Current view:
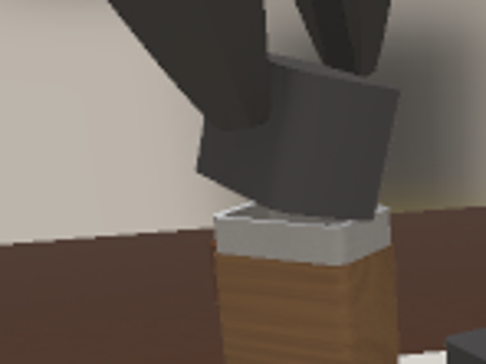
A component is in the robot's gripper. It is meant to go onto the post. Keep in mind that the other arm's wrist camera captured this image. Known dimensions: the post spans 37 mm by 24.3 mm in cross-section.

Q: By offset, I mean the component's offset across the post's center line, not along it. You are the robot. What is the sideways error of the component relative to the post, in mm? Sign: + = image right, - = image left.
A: -4.0 mm
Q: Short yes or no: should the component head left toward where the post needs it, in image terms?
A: No
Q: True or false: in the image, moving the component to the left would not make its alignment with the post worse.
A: False
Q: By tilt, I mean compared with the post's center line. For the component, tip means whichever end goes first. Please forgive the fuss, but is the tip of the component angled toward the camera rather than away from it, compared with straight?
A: Yes
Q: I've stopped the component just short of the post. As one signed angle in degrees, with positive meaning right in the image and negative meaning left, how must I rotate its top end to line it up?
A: -15°
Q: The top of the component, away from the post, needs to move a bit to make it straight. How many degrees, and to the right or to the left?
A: 15° to the left
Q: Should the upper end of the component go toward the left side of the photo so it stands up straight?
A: Yes
